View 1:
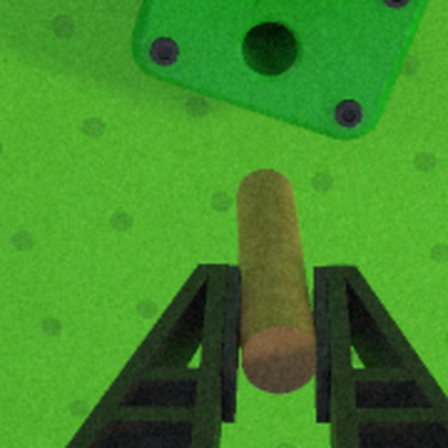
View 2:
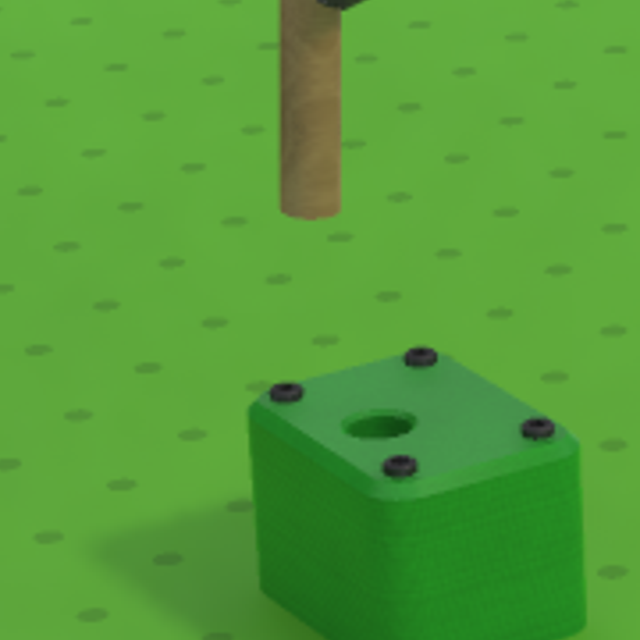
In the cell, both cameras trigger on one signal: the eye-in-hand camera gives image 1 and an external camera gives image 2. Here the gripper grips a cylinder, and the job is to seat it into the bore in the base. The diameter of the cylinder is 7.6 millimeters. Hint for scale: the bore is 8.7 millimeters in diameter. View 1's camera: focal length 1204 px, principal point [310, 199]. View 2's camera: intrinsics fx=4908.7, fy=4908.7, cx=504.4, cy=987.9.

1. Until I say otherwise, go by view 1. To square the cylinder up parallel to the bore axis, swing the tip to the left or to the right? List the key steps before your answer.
Tip at [265, 195]
30 mm back along its center line: [274, 299]
If it were straight, that would be at [261, 309]
The difference has a component of 12.6 px to the right
At about 9.2 px/mm, that's 12.6 / 9.2 = 1.4 mm
Its back end leans asin(1.4 / 30) = 3° that way, so its tip points to the left
Answer: right
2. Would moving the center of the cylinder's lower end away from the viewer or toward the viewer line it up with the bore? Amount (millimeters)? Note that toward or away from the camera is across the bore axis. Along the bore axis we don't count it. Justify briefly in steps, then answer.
View 1: tip at [265, 195], bore at [269, 50]
View 2: tip at [310, 208], bore at [378, 423]
Let g be the gap along the axis, d the offset away from view 1's camera, and s the offset to the right in view 1
s ≈ 0.0 mm
In view 1 it looks 18.9 mm out along the axis: 0.3 g + 0.95 d = 18.9
In view 2 it looks 26.9 mm out along the axis: 0.92 g - 0.27 d - 0.27 s = 26.9
Solving: g = 32.1 mm, d = 9.8 mm
Answer: 9.8 mm toward
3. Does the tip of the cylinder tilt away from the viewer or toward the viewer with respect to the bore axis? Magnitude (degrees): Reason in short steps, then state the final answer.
Tip at [265, 195]
30 mm back along its center line: [274, 299]
If it were straight, that would be at [261, 309]
The difference has a component of 10.2 px toward the viewer
At about 8.04 px/mm, that's 10.2 / 8.04 = 1.3 mm
Its back end leans asin(1.3 / 30) = 2° that way, so its tip points away from the viewer
Answer: 2° away
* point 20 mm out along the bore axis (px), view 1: [268, 94]
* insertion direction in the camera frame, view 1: [-0.02, -0.41, 0.91]
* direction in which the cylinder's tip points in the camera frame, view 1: [-0.07, -0.38, 0.92]
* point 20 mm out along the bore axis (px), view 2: [369, 277]
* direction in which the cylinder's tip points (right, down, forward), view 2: [-0.02, 0.87, 0.49]
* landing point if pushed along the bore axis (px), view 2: [326, 448]
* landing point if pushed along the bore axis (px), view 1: [268, 111]
